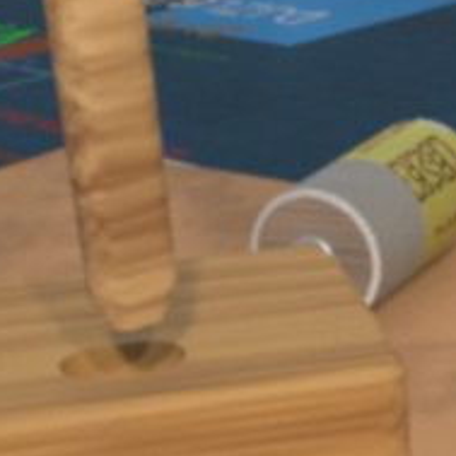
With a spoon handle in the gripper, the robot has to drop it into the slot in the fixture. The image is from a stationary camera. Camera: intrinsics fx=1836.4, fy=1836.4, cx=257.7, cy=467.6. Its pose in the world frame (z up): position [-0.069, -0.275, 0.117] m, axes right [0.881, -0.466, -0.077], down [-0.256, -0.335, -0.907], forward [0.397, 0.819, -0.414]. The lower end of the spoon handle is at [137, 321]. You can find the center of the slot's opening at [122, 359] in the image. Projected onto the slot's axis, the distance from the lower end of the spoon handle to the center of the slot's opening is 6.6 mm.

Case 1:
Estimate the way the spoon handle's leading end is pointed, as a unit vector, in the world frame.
[0.02, -0.01, -1.00]
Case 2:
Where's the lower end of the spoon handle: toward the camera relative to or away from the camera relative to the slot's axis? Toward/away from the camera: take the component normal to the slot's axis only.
Toward
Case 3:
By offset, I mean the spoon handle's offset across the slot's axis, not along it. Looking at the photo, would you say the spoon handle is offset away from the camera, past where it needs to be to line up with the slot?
No
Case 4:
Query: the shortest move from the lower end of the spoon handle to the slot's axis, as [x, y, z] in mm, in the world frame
[0.6, 7.0, 0.0]
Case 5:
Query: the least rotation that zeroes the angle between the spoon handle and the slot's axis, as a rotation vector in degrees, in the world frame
[1, 1, 0]
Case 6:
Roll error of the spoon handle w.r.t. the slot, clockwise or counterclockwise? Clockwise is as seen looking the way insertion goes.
Counterclockwise
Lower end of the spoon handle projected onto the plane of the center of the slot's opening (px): [144, 379]
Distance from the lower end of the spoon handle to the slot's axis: 7.0 mm
